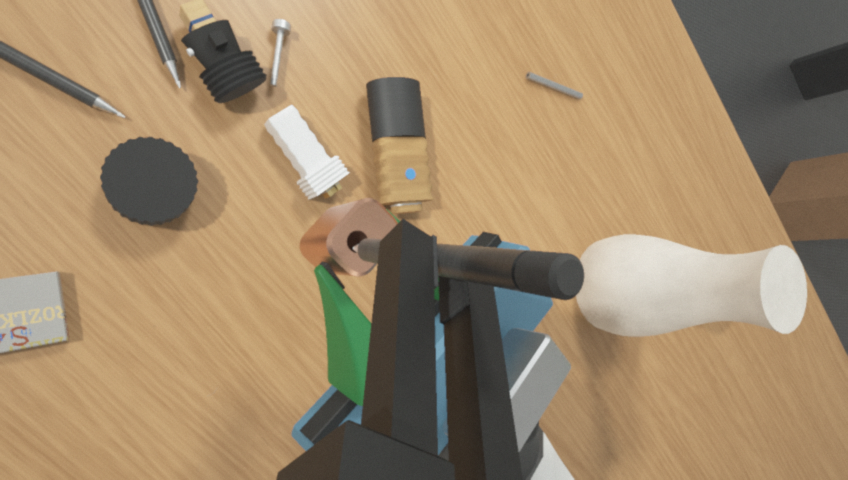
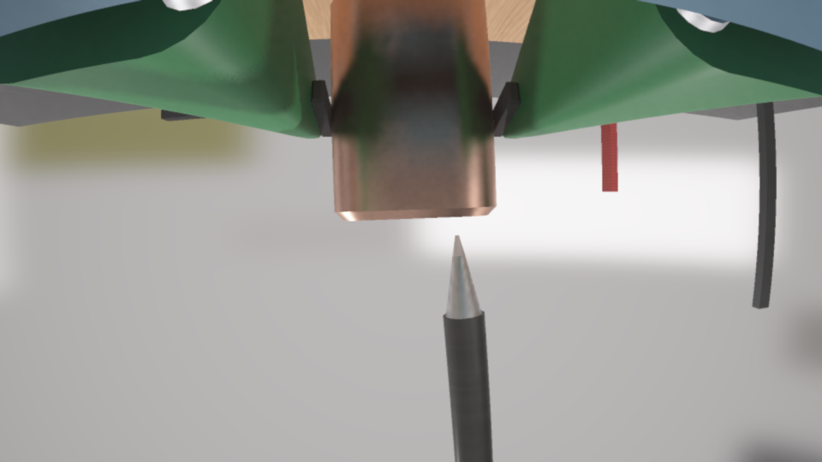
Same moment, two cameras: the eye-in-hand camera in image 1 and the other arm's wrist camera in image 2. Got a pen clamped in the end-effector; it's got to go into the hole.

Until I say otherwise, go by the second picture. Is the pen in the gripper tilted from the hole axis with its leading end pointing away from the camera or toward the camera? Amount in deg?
Away, 1°
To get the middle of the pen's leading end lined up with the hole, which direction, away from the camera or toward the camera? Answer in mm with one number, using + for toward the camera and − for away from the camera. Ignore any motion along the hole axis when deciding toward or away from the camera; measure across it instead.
0.6
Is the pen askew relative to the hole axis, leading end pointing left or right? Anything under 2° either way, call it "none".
Left
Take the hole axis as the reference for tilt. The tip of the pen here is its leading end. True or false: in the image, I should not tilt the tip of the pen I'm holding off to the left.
True
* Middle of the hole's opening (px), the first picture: [357, 241]
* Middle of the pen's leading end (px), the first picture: [353, 248]
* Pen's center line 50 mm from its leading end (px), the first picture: [411, 255]
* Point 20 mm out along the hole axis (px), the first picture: [378, 240]
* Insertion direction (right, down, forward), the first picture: [-0.48, 0.03, 0.88]
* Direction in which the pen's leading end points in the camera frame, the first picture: [-0.45, -0.03, 0.89]
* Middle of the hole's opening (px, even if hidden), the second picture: [436, 215]
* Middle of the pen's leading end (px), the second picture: [456, 235]
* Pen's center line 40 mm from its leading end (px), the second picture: [471, 427]
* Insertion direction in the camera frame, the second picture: [-0.04, -1.00, -0.07]
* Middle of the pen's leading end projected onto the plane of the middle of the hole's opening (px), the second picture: [456, 214]
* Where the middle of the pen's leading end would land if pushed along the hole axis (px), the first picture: [350, 248]
